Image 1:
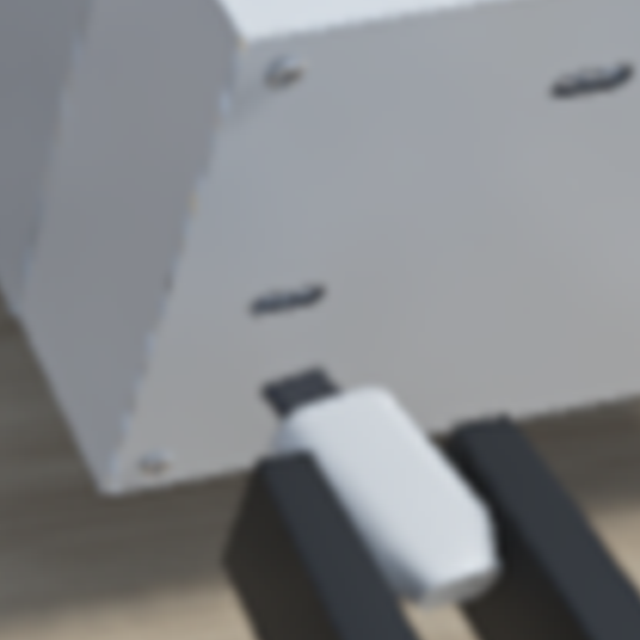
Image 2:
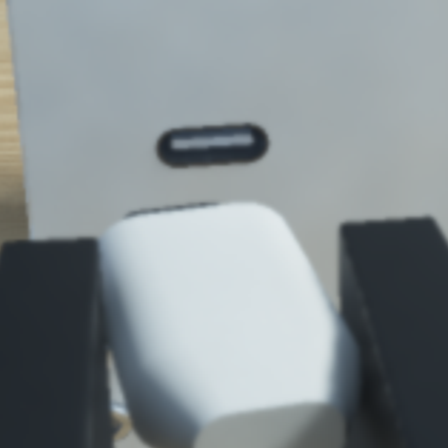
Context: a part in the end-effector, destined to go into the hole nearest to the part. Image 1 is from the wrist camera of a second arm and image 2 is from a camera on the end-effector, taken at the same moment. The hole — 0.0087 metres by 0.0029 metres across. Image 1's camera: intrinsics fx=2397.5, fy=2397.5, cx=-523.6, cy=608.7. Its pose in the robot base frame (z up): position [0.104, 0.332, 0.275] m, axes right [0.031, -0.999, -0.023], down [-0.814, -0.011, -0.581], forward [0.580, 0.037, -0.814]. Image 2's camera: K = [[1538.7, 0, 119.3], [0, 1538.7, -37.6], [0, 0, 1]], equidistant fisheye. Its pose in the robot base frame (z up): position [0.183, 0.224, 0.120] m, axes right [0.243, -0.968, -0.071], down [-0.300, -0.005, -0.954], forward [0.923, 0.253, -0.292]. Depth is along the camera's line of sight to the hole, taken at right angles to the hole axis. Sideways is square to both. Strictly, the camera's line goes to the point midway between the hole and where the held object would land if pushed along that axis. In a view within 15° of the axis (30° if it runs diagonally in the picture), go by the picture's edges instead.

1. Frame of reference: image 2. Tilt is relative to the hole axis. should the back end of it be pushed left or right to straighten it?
left
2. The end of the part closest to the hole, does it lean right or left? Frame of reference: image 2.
It leans left.
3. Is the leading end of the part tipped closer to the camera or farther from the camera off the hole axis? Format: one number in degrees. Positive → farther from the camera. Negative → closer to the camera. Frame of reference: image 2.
1.2
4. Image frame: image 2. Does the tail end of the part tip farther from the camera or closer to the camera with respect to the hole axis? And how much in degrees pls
1.2° closer
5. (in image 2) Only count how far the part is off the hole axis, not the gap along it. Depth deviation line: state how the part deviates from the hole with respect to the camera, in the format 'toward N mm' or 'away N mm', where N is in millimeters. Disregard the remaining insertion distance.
away 1.4 mm
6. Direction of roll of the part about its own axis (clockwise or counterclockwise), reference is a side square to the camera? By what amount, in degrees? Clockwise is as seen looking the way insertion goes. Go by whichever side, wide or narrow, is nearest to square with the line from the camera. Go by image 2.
18.2° clockwise
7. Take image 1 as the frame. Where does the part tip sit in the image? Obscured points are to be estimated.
(290, 379)
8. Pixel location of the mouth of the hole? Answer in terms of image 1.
(287, 300)
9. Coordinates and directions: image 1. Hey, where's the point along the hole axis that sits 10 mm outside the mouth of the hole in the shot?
(323, 364)
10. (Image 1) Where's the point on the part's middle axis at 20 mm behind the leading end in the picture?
(390, 506)
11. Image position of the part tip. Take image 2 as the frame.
(173, 219)
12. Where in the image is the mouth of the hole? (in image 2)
(212, 145)
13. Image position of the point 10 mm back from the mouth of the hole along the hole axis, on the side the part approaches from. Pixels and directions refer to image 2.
(219, 198)
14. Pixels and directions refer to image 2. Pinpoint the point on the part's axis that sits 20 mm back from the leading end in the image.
(227, 344)
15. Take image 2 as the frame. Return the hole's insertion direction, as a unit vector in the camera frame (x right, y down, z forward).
[0.00, -0.29, 0.96]
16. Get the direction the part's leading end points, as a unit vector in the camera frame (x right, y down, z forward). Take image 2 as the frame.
[-0.15, -0.26, 0.96]
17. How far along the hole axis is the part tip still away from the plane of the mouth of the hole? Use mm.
10.2 mm
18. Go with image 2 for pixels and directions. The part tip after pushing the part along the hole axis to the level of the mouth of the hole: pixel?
(169, 164)
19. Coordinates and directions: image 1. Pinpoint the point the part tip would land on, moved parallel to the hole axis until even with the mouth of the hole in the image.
(254, 314)
